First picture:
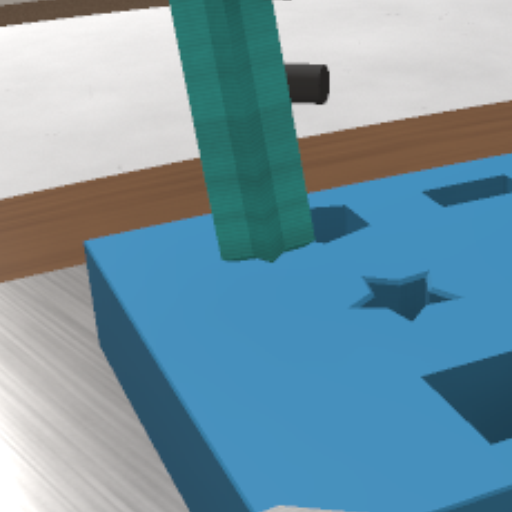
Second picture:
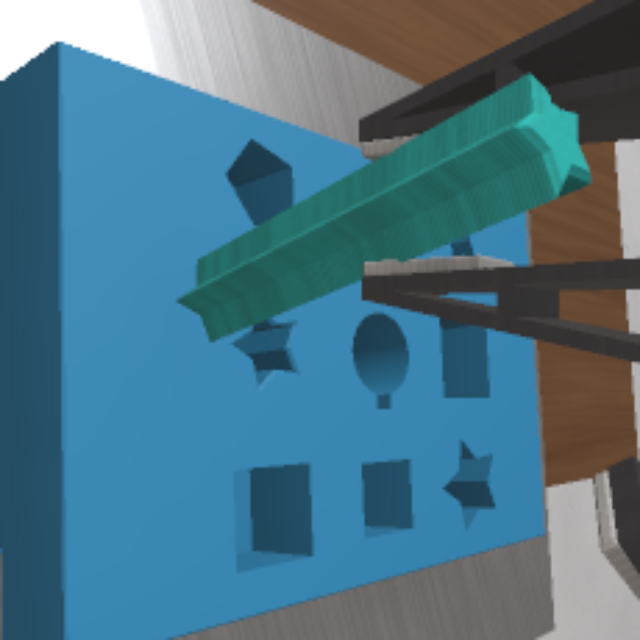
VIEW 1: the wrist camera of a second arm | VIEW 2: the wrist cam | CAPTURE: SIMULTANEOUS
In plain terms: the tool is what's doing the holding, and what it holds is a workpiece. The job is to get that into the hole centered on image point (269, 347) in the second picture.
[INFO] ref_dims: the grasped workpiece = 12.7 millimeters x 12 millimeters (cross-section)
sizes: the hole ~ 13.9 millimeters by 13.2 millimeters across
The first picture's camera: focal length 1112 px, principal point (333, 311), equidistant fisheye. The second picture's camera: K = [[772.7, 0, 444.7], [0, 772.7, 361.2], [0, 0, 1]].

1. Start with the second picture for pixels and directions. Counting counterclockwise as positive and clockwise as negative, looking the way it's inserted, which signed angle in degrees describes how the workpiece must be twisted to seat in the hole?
-4°
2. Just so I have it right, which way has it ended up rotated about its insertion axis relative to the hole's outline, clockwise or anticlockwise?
Anticlockwise
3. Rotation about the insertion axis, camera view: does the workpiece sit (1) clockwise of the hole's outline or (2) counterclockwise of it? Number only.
2
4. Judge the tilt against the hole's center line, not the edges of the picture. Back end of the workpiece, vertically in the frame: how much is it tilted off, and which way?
7°, up
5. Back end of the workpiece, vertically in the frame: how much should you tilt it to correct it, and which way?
7°, down
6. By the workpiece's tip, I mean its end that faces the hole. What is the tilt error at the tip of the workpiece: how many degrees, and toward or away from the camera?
3° away from the camera
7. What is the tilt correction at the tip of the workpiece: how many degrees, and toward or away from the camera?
3° toward the camera
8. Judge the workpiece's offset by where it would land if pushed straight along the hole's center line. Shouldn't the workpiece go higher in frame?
No
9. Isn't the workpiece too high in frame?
Yes
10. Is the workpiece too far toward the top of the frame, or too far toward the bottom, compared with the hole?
Too far toward the top
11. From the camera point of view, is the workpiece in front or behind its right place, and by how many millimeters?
In front, 16.2 mm
